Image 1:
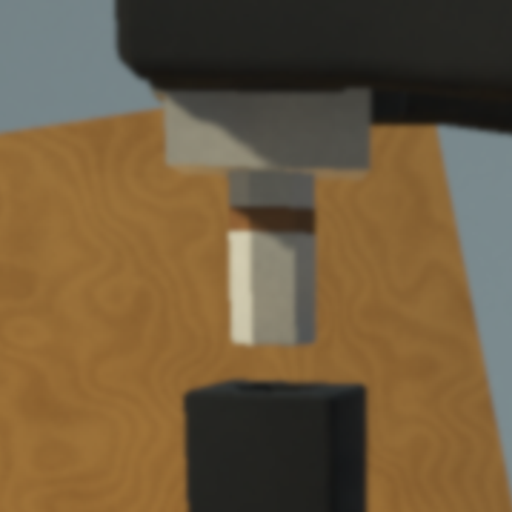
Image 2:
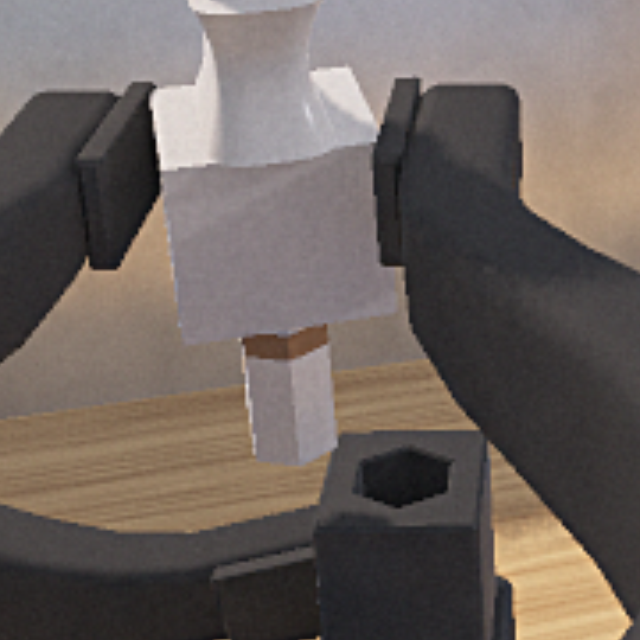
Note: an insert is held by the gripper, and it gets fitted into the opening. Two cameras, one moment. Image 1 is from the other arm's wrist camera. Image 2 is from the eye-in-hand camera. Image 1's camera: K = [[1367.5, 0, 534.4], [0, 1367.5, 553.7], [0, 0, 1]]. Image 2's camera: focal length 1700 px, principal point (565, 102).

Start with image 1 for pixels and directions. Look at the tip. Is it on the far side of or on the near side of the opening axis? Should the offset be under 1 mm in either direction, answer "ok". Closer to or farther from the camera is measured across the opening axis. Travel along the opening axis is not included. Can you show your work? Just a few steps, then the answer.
Image 1: tip at (274, 342), opening at (278, 387)
Image 2: tip at (294, 443), opening at (403, 475)
Let g be the gap along the axis, d the offset away from image 1's camera, and s the offset to the right in image 1
s ≈ -0.3 mm
In image 1 it looks 3.9 mm out along the axis: 1.0 g + 0.1 d = 3.9
In image 2 it looks -8.4 mm across the axis (right is positive): 0.99 d + 0.17 s = -8.4
Solving: g = 4.7 mm, d = -8.4 mm
=> near side
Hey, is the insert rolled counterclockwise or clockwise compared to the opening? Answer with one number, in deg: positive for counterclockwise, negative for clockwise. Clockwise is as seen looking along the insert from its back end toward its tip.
17
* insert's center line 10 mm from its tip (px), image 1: (272, 225)
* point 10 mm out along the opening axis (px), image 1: (277, 279)
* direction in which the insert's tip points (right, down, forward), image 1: [-0.02, 0.98, 0.21]
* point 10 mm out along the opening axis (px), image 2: (395, 368)
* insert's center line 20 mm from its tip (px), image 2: (271, 214)
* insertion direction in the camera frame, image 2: [0.03, 0.93, 0.36]
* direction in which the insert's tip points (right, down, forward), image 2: [0.03, 0.93, 0.36]
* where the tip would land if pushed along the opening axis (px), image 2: (299, 493)
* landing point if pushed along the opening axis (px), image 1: (275, 396)
